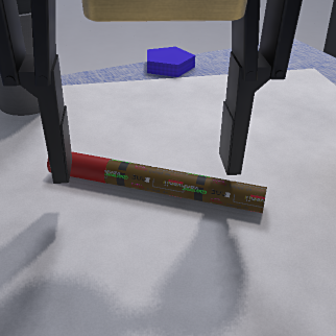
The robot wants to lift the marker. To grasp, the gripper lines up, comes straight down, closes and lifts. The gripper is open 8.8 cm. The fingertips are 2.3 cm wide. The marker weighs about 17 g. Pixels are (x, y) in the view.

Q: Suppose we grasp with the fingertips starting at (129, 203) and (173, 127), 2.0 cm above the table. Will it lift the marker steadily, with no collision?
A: No
